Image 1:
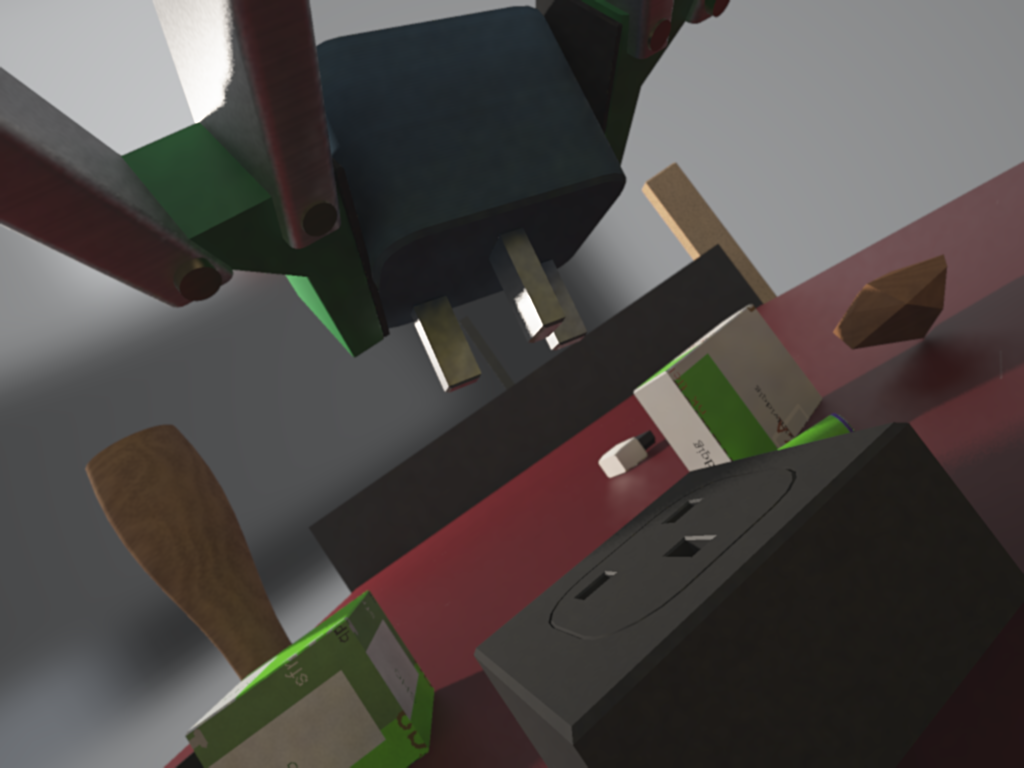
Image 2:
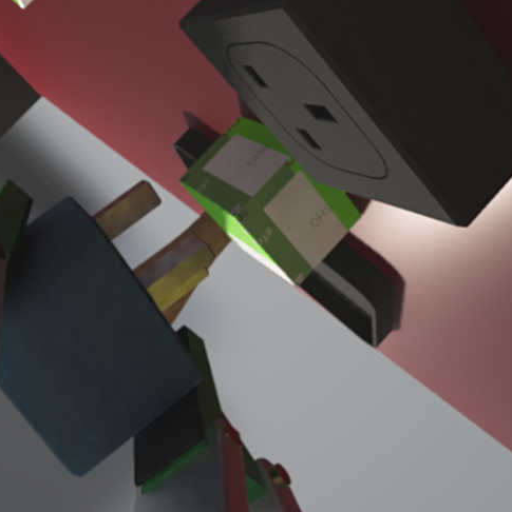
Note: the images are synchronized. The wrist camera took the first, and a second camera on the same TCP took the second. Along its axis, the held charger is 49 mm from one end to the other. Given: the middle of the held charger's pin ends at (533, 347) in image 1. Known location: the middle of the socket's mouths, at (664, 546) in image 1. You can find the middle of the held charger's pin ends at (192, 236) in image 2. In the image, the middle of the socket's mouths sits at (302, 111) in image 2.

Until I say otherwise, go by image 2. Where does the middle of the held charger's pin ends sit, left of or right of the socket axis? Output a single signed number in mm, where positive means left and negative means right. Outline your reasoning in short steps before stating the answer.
Tip at (192, 236), socket at (302, 111)
Gap along the axis ≈ 39.4 mm
Pushed straight in, it lands at (310, 112)
Its miss has a component of 6.4 px right
Scale that way ≈ 4.36 px/mm
Offset = 6.4 / 4.36 = 1.5 mm
Answer: -1.5

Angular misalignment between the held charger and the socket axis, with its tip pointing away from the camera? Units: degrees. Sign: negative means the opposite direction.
5

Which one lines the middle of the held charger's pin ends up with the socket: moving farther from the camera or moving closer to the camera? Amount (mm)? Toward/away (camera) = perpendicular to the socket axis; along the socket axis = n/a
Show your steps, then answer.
Image 2: tip at (192, 236), socket at (302, 111)
Image 1: tip at (533, 347), socket at (664, 546)
Let g be the gap along the axis, d the offset away from image 2's camera, and s the offset to the right in image 2
s ≈ 1.5 mm
In image 2 it looks 36.4 mm out along the axis: 0.95 g + 0.32 d = 36.4
In image 1 it looks 1.2 mm across the axis (right is positive): -0.74 d - 0.67 s = 1.2
Solving: g = 39.3 mm, d = -3.0 mm
Answer: 3.0 mm farther

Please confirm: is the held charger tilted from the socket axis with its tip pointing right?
yes
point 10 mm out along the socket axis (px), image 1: (629, 496)
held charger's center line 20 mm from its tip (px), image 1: (484, 242)
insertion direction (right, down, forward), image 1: [0.57, 0.82, -0.08]
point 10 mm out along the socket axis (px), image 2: (273, 141)
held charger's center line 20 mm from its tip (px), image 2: (120, 290)
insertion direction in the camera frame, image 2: [0.69, -0.71, 0.09]
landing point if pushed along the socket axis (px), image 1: (674, 546)

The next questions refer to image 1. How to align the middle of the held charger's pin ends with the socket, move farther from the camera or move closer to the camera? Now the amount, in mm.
3.1 mm farther

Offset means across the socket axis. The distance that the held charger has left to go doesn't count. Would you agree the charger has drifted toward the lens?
Yes
